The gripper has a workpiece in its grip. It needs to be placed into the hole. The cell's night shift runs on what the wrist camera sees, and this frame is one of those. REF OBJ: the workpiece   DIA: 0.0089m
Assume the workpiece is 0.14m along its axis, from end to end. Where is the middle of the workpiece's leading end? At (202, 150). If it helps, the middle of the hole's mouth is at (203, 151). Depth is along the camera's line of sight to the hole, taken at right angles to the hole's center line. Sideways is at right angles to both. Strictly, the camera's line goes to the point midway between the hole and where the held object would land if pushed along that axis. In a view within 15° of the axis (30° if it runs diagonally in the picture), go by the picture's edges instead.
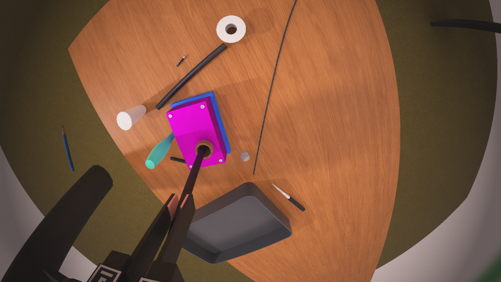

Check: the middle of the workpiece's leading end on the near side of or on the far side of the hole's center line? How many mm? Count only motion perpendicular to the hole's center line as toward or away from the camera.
Near side, 0.1 mm
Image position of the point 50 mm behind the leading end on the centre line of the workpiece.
(194, 172)
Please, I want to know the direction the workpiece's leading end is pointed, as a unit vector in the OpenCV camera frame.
[-0.05, -0.43, 0.90]
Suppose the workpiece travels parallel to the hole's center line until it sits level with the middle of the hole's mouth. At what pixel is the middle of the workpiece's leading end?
(202, 150)
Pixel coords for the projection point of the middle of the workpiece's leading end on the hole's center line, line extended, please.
(203, 151)
